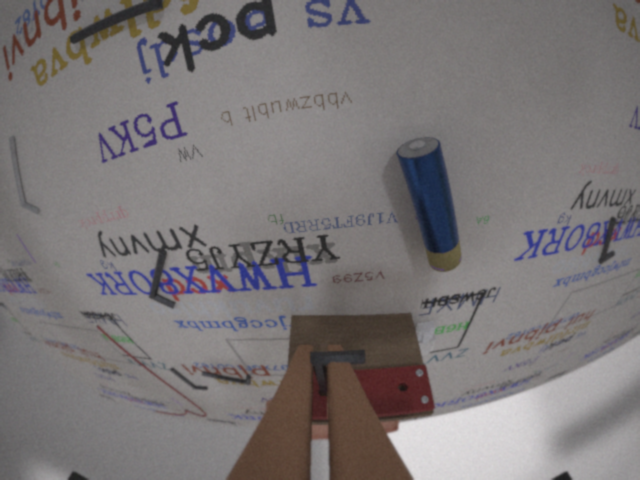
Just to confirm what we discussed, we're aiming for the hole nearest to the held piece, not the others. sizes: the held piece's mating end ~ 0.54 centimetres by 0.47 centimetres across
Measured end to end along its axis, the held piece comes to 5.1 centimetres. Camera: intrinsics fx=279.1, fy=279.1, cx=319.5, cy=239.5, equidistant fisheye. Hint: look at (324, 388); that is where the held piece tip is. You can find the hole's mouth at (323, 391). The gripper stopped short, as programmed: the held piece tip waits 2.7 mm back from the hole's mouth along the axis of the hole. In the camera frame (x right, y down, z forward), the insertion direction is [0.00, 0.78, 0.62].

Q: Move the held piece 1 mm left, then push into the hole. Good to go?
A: No. Tilt the held piece's rear end 3° right and 8° away from the camera, pivoting on its tip. Then make that move, and guide it straight in.
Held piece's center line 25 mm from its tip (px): (321, 376)
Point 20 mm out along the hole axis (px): (323, 376)
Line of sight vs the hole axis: 21°
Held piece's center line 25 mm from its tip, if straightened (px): (325, 369)
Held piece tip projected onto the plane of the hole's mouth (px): (324, 390)
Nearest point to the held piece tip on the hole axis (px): (323, 389)
